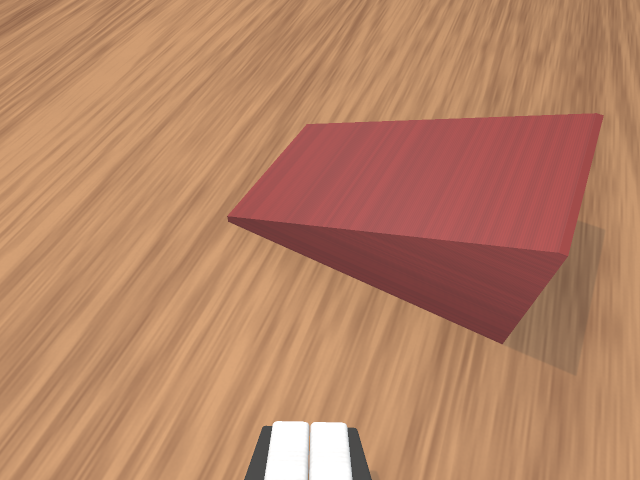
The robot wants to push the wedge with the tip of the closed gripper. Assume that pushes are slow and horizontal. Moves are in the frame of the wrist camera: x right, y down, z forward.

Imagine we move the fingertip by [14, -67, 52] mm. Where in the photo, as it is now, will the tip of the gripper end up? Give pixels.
[353, 186]

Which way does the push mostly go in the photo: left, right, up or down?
up

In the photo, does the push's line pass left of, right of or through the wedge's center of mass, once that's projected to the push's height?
Left of it

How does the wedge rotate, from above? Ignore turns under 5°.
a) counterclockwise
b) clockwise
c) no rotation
b

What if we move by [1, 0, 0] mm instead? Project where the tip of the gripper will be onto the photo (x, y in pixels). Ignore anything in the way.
[313, 457]
